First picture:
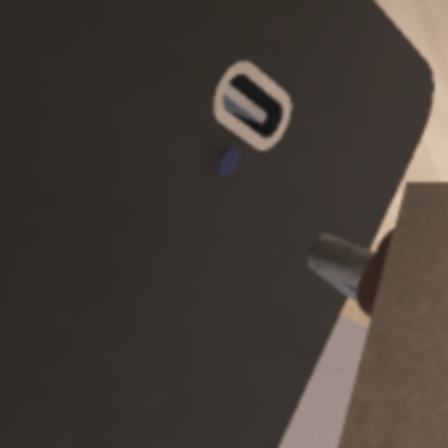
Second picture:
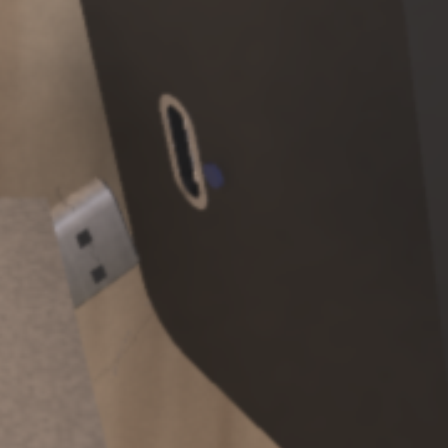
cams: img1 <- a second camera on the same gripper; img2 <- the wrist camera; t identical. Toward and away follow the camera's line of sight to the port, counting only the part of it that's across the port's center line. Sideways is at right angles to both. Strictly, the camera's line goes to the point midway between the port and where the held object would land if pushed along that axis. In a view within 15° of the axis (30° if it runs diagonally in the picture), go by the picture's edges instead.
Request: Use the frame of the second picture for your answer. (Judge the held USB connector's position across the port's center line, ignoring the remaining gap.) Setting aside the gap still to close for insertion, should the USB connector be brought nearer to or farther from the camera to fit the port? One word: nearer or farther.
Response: farther
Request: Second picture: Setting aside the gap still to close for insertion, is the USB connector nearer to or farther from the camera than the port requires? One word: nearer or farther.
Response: nearer
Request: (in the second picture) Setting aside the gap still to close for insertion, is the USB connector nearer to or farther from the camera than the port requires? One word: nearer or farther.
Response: nearer
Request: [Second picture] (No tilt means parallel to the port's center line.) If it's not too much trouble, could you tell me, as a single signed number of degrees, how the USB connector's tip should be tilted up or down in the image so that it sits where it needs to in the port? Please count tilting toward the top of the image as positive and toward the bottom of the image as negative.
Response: -8°
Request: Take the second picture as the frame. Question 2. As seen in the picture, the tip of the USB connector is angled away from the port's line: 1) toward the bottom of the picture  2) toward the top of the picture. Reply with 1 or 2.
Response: 2
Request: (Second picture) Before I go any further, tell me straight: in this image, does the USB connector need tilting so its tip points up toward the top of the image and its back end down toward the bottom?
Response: No
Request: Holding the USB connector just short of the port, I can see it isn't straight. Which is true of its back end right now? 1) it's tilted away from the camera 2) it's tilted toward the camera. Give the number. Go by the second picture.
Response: 1
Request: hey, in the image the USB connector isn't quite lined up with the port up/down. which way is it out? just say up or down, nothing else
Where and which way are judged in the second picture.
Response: down
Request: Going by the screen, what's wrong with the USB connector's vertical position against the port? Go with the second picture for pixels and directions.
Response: It's low
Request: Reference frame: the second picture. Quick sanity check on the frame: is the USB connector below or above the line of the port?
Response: Below
